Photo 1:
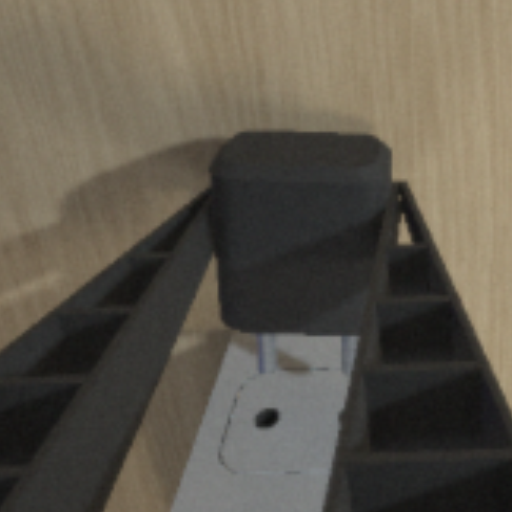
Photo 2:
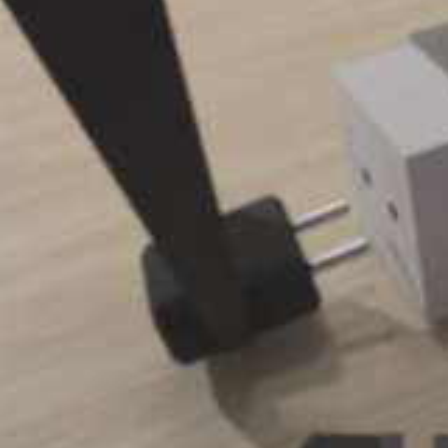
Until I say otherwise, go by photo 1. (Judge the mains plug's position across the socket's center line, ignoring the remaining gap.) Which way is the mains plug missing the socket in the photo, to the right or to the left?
It's missing it to the right.
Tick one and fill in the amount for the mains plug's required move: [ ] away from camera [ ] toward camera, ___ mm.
Toward camera, 6.8 mm
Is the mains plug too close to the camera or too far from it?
Too far
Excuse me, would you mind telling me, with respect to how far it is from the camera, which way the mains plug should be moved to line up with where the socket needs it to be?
Nearer the camera
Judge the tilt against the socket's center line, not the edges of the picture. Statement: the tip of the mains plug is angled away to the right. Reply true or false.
false
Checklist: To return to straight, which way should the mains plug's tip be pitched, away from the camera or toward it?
The tip should be pitched 5.7° away from the camera.
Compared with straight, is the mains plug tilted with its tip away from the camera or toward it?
It's tilted with its tip toward the camera.
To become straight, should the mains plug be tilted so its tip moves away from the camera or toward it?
It should be tilted so its tip moves away from the camera.
